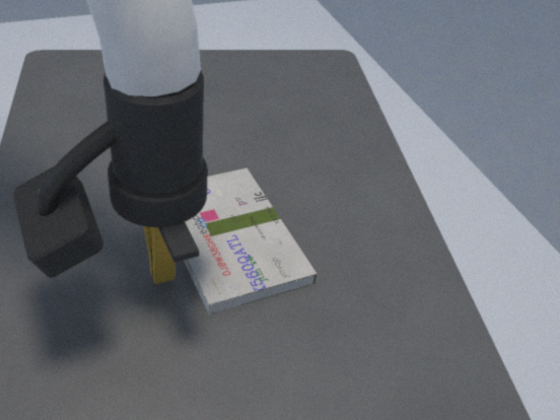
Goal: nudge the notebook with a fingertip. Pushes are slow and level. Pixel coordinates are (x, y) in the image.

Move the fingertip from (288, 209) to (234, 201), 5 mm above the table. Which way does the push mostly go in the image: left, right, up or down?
left

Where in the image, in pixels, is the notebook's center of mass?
(229, 233)

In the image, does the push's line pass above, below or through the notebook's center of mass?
Above it

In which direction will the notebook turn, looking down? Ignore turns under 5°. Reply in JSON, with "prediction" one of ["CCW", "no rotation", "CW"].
{"prediction": "CCW"}
